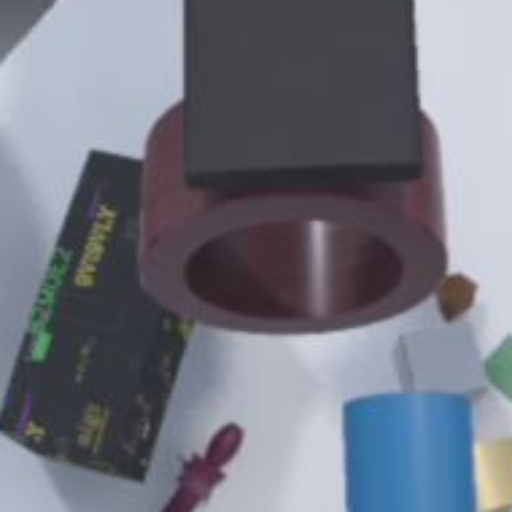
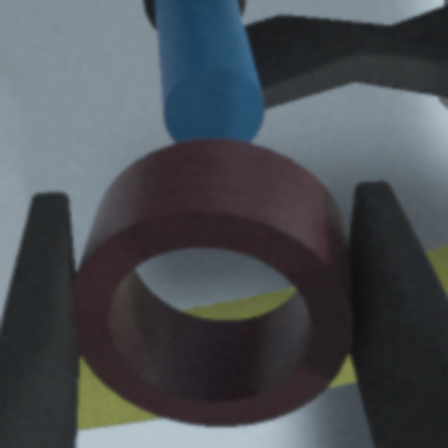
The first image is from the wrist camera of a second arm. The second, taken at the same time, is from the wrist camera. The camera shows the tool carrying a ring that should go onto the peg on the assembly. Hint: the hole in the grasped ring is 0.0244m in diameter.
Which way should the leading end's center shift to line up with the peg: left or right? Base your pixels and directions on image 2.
Right
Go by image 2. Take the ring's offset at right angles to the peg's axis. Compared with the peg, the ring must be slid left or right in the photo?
Right
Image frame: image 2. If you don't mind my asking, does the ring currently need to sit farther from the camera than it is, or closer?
closer
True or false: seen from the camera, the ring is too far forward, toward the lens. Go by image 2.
False
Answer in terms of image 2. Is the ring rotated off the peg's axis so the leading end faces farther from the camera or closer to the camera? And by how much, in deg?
Farther, 1.9 degrees
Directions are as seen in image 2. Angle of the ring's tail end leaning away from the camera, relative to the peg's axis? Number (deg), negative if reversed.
-1.9
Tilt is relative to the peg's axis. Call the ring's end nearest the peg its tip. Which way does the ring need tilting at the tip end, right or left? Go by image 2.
Left
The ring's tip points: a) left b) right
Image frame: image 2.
b
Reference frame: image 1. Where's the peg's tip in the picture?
[406, 404]
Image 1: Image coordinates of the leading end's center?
[293, 274]
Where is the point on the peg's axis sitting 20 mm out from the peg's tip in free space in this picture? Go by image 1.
[398, 232]
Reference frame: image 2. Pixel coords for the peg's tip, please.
[214, 113]
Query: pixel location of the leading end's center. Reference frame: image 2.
[220, 250]
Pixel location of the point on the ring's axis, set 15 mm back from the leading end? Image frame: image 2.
[209, 325]
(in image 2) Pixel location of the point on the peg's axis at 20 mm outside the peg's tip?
[227, 195]
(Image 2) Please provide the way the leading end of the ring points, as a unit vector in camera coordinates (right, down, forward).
[0.11, -0.61, 0.79]
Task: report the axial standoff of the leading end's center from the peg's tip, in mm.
15.5 mm
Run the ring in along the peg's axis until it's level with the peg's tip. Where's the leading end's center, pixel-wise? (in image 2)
[211, 184]
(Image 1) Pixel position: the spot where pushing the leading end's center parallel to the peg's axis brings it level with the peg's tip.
[298, 409]
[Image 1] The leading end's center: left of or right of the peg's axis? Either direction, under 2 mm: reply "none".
Left
